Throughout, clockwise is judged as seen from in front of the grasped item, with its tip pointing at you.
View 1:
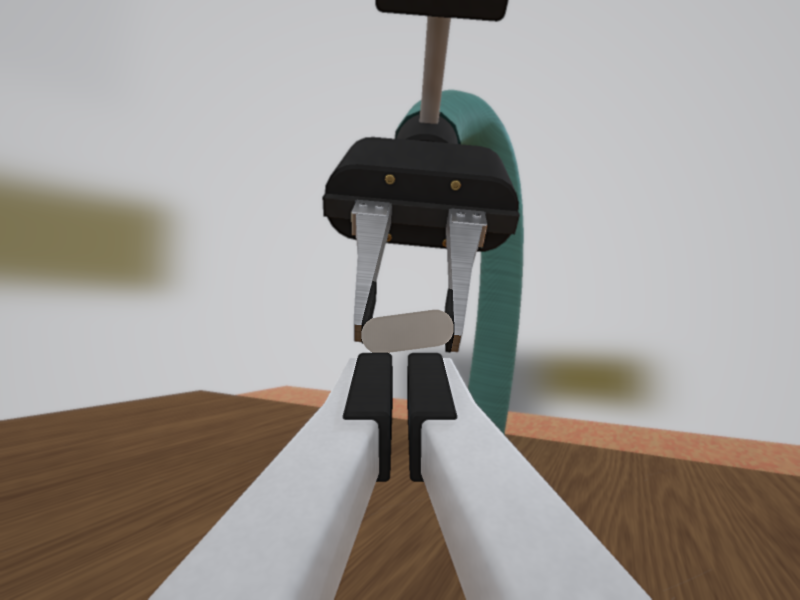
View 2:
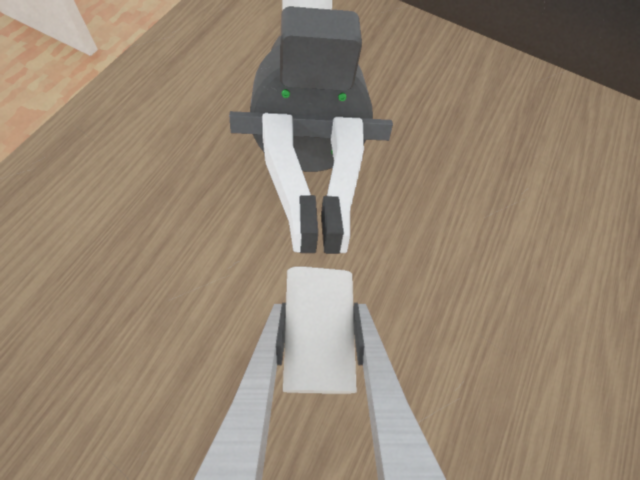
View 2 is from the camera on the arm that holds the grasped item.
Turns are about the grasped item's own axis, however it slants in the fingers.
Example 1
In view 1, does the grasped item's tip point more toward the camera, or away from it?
toward

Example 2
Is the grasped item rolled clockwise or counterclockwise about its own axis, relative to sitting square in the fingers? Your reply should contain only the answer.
counterclockwise
